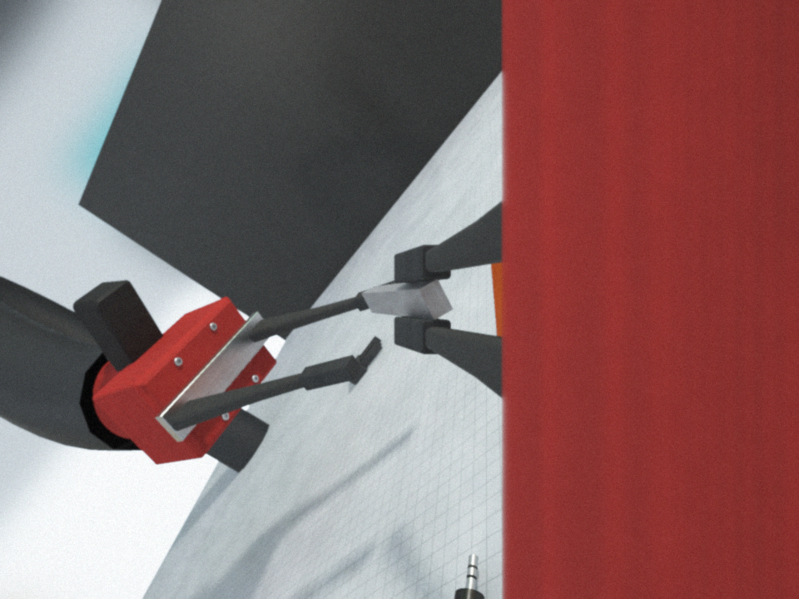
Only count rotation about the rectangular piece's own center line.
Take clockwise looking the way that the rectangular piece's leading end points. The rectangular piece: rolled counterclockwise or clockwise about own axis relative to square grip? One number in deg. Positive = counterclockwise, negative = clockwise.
29
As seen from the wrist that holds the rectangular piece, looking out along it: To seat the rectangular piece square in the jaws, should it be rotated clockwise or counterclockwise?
Clockwise
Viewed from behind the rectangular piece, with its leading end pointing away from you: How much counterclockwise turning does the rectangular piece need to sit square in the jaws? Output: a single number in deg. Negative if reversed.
-29
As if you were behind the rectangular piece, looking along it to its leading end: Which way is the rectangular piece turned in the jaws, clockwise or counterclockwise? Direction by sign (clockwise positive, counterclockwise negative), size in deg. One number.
-29
